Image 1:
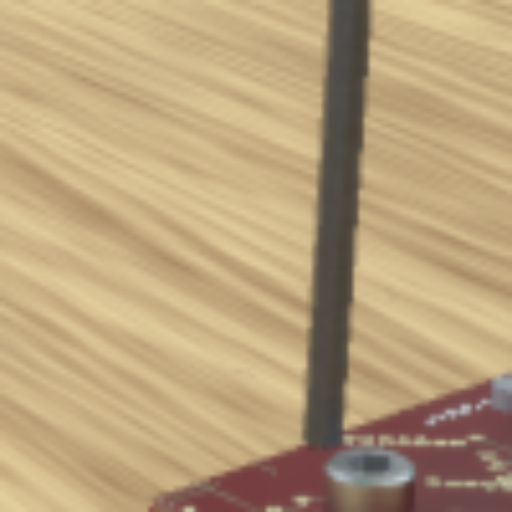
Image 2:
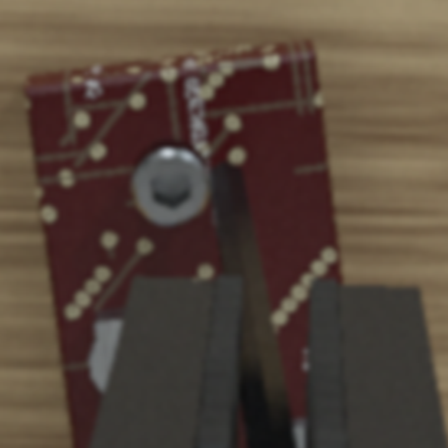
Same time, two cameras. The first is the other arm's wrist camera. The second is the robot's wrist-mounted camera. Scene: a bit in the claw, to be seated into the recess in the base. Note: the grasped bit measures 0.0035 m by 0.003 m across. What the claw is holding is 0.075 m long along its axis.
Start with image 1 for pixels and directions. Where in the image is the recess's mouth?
(370, 463)
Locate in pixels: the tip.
(321, 442)
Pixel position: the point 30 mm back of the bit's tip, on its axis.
(345, 82)
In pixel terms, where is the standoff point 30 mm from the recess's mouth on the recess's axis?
(391, 101)
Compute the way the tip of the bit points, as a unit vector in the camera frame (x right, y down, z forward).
[0.01, 0.92, 0.39]
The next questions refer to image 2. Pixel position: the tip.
(225, 177)
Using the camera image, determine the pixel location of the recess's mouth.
(171, 188)
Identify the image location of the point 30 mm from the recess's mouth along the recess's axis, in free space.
(173, 283)
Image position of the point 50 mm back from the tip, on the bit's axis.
(259, 375)
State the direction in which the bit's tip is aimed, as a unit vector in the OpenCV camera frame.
[-0.07, -0.15, 0.99]
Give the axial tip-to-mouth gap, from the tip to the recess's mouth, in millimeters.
0.2 mm
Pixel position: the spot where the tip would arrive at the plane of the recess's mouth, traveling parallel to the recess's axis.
(225, 177)
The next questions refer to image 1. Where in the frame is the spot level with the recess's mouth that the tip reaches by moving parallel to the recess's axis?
(321, 445)
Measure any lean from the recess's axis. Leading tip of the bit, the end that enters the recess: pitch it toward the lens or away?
Away
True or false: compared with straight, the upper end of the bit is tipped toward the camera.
False
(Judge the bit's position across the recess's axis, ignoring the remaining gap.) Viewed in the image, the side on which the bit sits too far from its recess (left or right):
Left
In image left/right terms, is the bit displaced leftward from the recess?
Yes
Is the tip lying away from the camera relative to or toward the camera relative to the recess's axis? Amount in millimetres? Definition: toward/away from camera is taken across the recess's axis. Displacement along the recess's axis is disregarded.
away, 3.3 mm
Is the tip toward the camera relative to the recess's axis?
no
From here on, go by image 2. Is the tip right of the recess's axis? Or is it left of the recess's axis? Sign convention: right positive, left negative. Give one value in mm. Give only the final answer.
+5.0
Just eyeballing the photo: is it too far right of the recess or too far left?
It's too far right.
